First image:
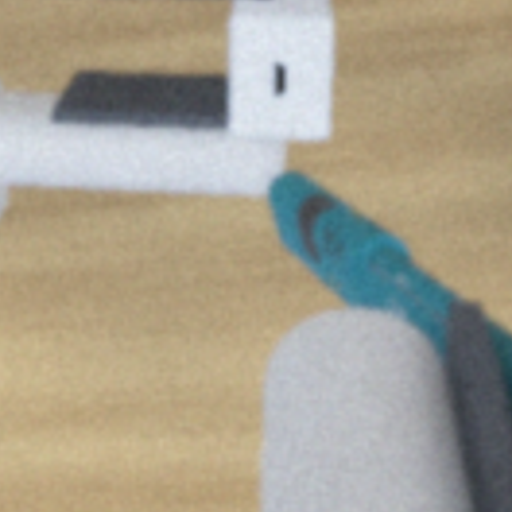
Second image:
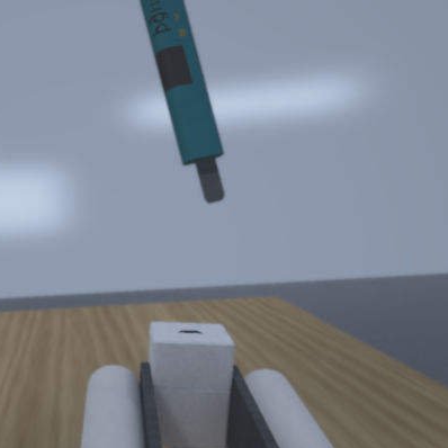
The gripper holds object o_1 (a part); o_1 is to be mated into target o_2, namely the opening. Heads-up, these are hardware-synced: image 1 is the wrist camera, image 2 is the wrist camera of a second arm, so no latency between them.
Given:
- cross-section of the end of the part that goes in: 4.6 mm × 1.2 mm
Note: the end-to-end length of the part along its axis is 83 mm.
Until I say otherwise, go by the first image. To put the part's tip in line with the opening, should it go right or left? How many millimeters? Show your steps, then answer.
Tip at (278, 197), opening at (280, 79)
Gap along the axis ≈ 27.7 mm
Pushed straight in, it lands at (278, 103)
Its miss has a component of 2.5 px left
Scale that way ≈ 7.84 px/mm
Offset = 2.5 / 7.84 = 0.3 mm
=> 0.3 mm right
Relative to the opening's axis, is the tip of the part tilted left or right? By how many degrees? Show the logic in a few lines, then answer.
Tip at (278, 197)
50 mm back along its center line: (405, 299)
If it were straight, that would be at (281, 471)
The difference has a component of 125.2 px right
At about 12.69 px/mm, that's 125.2 / 12.69 = 9.9 mm
Its tail end leans asin(9.9 / 50) = 11° that way, so its tip points left
=> 11° left
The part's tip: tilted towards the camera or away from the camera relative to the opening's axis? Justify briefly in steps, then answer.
Tip at (278, 197)
50 mm back along its center line: (405, 299)
If it were straight, that would be at (281, 471)
The difference has a component of 152.3 px towards the camera
At about 11.07 px/mm, that's 152.3 / 11.07 = 13.8 mm
Its tail end leans asin(13.8 / 50) = 16° that way, so its tip points away from the camera
=> Away
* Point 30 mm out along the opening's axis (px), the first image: (281, 179)
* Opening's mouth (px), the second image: (190, 331)
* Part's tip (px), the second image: (214, 202)
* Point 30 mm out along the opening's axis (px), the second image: (198, 190)
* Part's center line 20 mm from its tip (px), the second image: (189, 106)
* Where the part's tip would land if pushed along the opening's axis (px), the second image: (205, 332)
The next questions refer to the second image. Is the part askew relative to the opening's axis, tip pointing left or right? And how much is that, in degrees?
18° right
